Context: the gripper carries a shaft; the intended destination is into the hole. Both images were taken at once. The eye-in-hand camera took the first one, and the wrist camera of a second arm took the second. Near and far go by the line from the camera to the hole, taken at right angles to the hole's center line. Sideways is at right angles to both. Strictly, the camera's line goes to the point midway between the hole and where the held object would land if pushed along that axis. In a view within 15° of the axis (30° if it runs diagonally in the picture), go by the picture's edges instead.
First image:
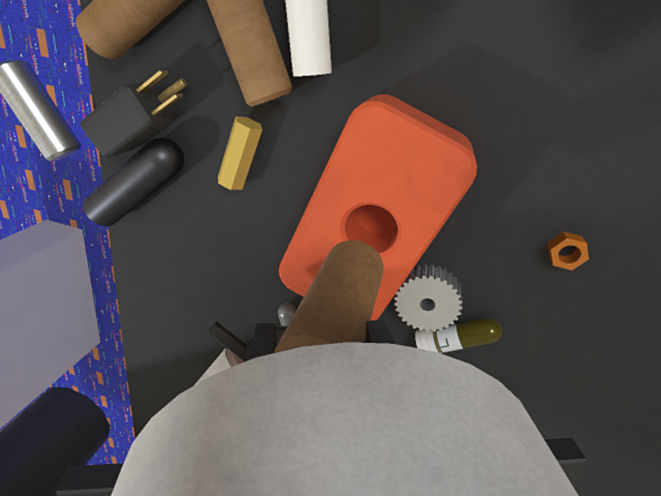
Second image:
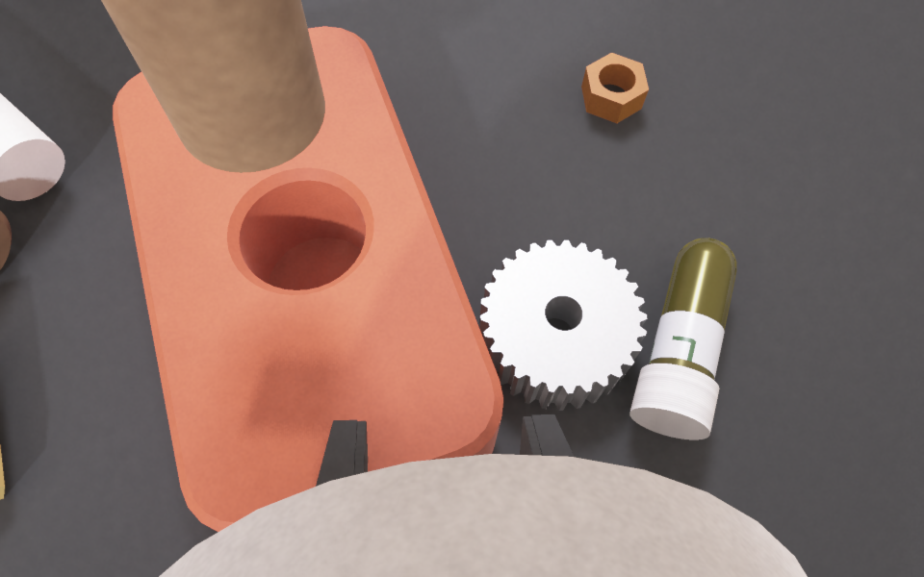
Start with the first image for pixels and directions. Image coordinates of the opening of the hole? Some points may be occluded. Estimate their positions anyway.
[370, 231]
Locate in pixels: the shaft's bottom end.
[355, 264]
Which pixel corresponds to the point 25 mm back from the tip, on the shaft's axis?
[342, 296]
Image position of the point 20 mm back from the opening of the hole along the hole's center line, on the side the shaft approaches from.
[363, 249]
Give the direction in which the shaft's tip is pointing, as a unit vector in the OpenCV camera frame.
[0.25, -0.44, 0.87]
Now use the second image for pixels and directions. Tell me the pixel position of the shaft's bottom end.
[254, 118]
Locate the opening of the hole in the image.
[300, 228]
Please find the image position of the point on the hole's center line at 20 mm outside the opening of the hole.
[280, 175]
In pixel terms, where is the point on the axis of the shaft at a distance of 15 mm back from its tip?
[228, 53]
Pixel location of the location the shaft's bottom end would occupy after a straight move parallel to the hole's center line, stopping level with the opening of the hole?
[296, 227]
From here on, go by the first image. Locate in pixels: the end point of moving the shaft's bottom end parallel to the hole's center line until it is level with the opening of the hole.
[369, 229]
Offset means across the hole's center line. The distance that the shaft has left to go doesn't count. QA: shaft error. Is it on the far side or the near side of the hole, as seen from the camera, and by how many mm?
Near side, 1 mm
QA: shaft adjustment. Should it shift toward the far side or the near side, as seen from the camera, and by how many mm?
Far side, 1 mm
